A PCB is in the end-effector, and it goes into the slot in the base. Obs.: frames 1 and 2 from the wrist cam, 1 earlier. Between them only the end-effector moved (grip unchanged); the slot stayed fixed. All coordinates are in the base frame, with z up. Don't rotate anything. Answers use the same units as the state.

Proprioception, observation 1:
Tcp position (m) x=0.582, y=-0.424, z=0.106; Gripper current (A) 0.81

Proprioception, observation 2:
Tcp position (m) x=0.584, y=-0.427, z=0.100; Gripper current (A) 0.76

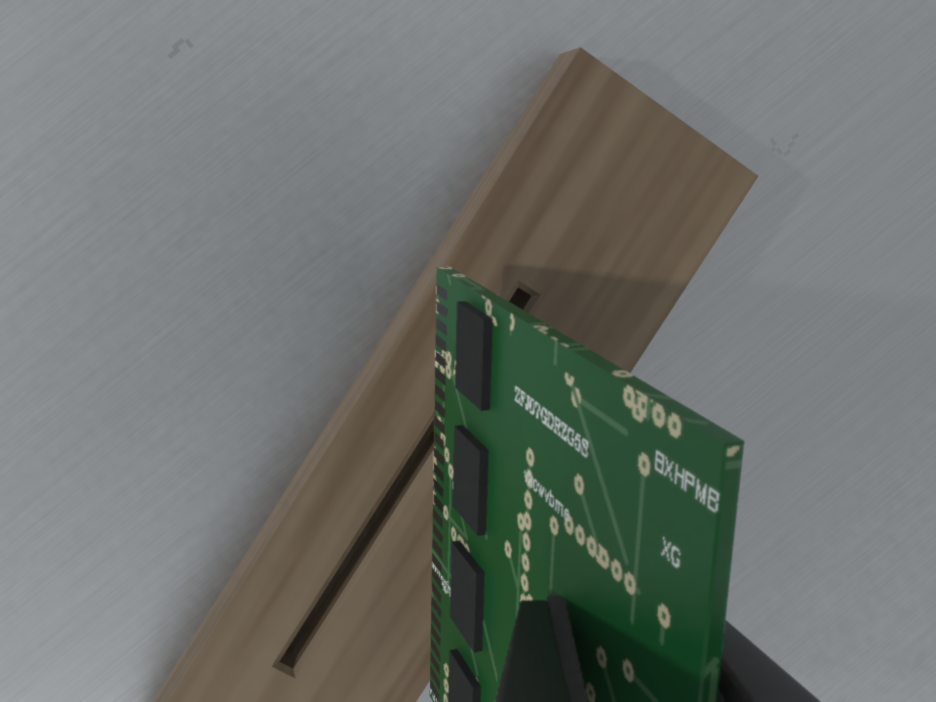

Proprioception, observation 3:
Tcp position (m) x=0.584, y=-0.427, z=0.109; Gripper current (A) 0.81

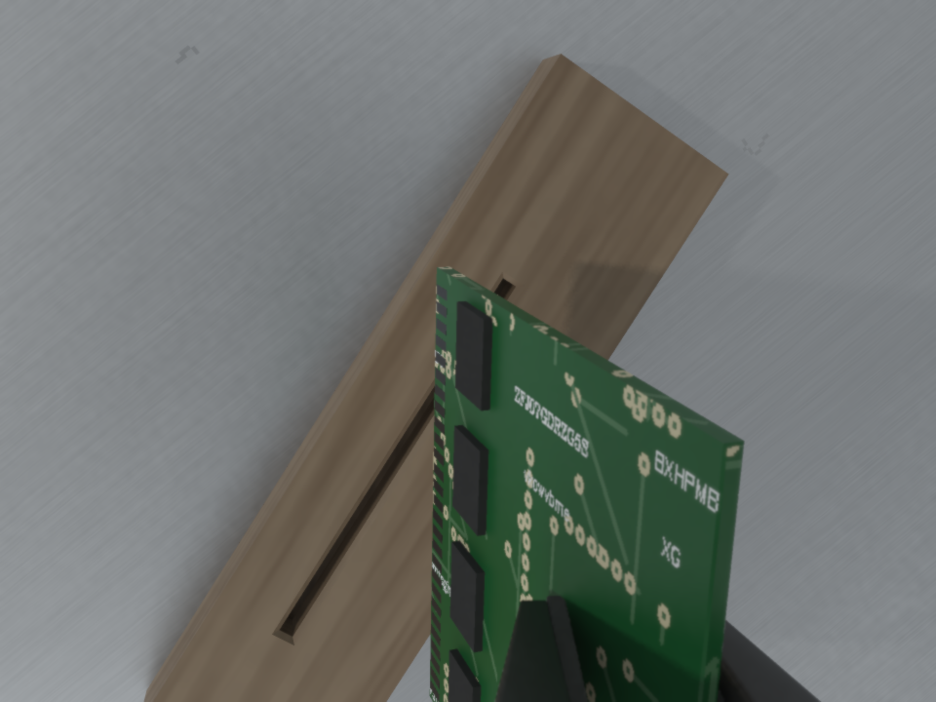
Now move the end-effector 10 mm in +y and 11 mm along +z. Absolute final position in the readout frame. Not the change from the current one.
x=0.584, y=-0.417, z=0.120
